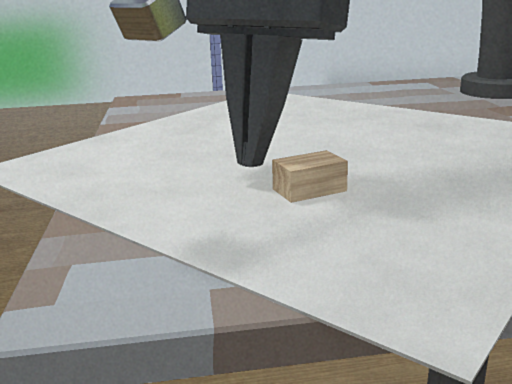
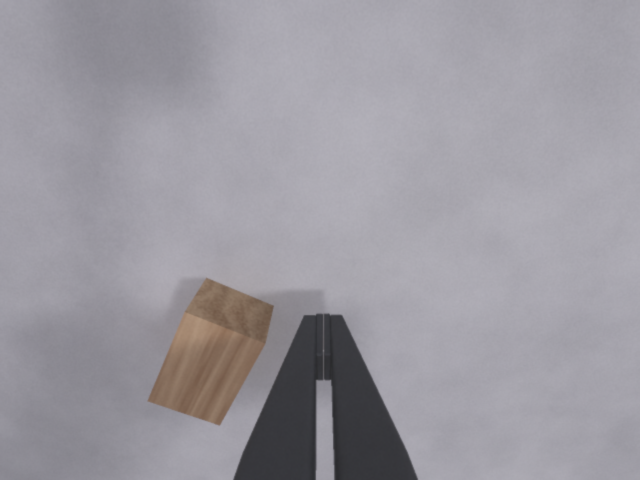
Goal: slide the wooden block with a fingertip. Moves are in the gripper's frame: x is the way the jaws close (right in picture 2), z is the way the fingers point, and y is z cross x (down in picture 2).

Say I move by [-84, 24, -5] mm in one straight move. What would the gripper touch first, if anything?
The wooden block

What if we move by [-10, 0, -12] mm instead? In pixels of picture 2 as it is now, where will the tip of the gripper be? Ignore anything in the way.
[296, 351]
